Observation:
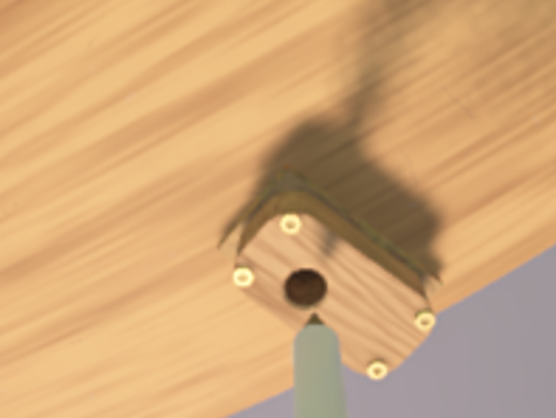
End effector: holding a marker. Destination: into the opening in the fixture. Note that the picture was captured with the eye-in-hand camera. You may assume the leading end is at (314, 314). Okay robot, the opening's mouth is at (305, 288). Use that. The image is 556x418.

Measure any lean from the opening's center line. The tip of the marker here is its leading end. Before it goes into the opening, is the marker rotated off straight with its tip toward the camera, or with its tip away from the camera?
It's rotated with its tip toward the camera.
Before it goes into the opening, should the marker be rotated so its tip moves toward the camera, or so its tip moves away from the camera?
It should be rotated so its tip moves away from the camera.
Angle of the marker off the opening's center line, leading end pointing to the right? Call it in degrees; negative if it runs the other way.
0
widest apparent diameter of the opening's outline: 44 px
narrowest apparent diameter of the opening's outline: 38 px
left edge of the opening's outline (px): (283, 289)
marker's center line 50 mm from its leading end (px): (320, 407)
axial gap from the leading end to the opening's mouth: 0.0154 m
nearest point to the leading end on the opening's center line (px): (306, 309)
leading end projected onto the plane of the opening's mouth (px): (313, 293)
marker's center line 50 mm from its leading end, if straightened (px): (319, 401)
